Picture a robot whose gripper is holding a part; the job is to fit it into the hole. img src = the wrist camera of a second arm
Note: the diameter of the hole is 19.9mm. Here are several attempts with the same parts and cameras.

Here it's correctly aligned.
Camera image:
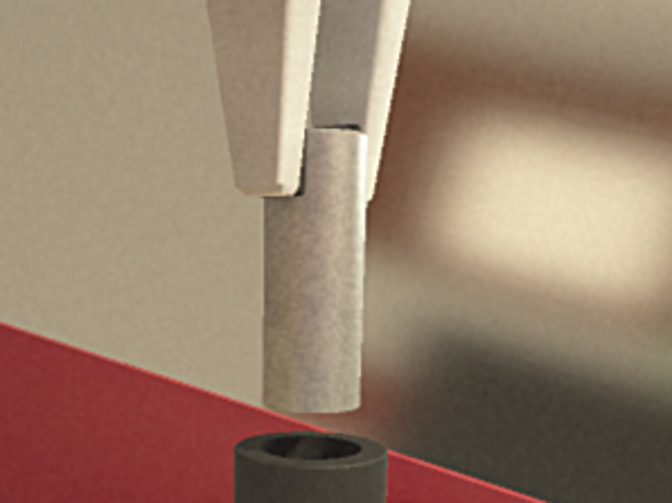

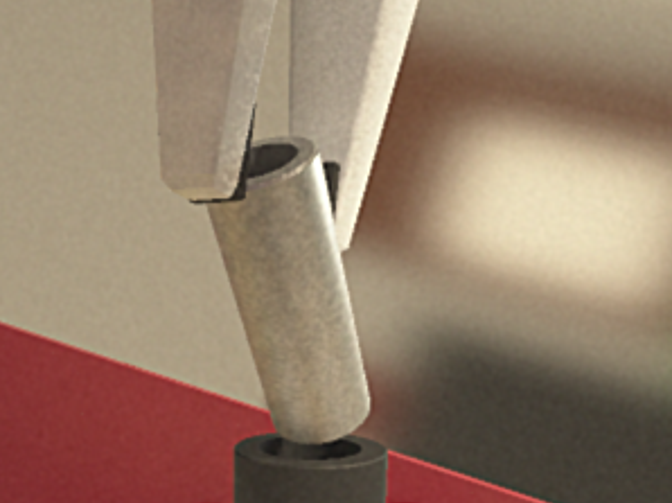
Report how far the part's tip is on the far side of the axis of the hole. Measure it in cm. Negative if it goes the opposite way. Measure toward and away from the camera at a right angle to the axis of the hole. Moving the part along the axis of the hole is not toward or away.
-0.39

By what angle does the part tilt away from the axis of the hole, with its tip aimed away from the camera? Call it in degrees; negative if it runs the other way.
28

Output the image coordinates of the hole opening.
[309, 447]

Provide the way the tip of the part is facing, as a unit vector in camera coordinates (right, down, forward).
[0.26, 0.75, 0.61]

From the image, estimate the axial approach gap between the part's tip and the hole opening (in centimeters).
0.79

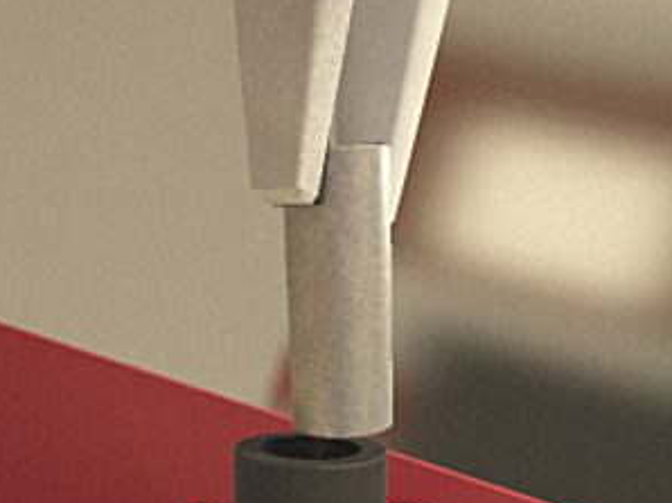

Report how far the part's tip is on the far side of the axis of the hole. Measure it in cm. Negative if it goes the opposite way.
-0.30

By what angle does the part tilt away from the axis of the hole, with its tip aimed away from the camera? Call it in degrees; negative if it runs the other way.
5

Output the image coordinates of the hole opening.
[309, 447]

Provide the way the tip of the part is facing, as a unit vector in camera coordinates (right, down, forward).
[0.06, 0.96, 0.28]

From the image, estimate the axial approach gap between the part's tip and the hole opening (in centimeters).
0.55

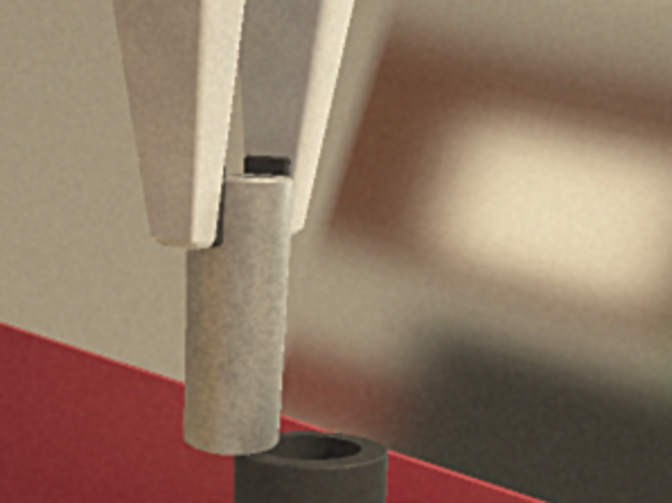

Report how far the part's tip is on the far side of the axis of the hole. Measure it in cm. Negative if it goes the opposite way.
0.09

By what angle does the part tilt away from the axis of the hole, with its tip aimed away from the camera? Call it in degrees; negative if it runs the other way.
8

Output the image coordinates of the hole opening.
[309, 447]

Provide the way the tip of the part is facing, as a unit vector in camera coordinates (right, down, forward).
[-0.04, 0.94, 0.34]

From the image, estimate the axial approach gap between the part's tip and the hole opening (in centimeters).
0.17

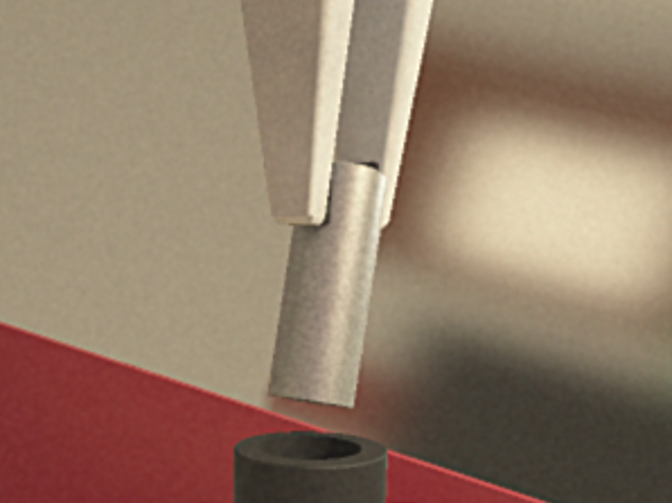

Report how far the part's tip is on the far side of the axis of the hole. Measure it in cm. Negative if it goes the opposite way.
1.66

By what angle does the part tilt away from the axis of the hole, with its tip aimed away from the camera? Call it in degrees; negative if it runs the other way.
-12

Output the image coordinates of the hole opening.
[309, 447]

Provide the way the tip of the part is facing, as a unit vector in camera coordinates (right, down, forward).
[-0.15, 0.99, 0.01]

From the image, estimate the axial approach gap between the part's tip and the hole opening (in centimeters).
0.59

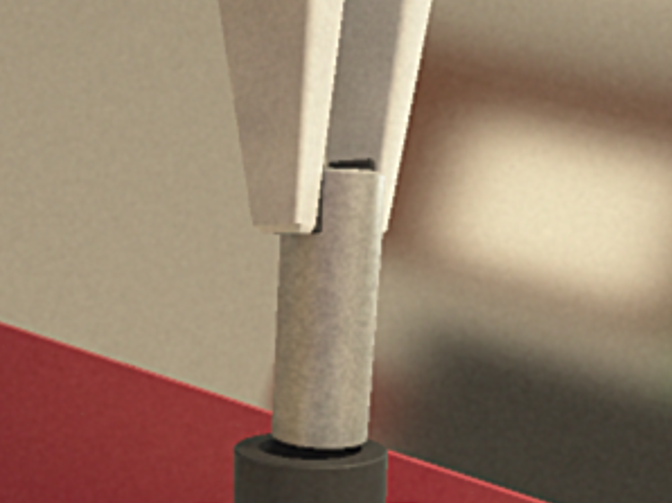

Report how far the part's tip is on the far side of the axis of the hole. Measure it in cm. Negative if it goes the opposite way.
0.09

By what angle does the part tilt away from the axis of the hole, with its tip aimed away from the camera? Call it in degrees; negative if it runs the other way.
2

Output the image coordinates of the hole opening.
[309, 447]

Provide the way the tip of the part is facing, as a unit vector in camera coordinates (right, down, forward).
[-0.03, 0.97, 0.24]

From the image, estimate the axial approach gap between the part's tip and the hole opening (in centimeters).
0.22
